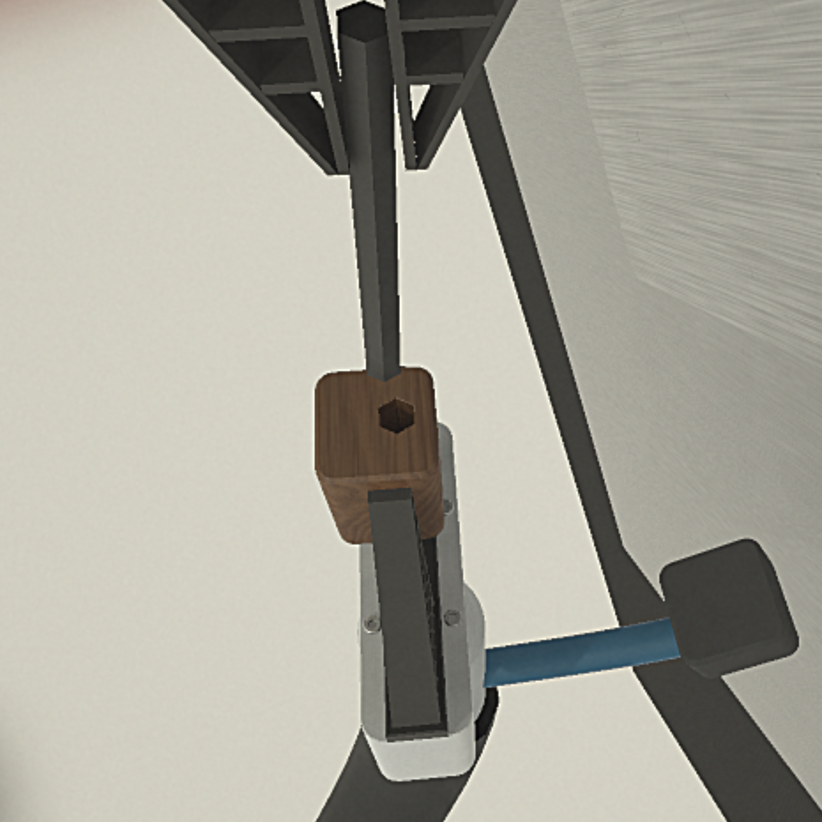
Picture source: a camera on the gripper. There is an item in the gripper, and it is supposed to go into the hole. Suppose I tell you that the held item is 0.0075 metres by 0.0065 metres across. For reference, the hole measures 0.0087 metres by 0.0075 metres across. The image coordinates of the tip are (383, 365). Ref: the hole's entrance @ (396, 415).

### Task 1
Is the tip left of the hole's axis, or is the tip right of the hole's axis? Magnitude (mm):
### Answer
left, 0.8 mm
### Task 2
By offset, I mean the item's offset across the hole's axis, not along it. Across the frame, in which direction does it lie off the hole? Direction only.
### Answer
left
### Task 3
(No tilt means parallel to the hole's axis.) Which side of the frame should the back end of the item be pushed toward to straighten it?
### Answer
Left
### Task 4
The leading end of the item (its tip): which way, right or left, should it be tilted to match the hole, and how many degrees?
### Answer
Right, 4°
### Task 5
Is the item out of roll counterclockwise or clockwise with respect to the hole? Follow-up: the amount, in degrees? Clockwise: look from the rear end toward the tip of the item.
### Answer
0°
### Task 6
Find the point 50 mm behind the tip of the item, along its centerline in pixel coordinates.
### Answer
(373, 189)
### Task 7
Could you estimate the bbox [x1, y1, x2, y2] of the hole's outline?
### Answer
[378, 398, 414, 432]
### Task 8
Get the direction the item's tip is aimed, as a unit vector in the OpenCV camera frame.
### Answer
[-0.09, 0.47, 0.88]
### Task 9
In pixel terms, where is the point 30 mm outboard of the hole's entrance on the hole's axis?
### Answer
(383, 340)
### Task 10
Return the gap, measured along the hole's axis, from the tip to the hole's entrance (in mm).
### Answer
21.2 mm
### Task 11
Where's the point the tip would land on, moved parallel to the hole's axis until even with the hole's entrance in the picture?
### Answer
(392, 415)
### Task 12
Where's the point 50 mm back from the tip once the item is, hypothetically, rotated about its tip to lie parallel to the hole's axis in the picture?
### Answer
(351, 190)
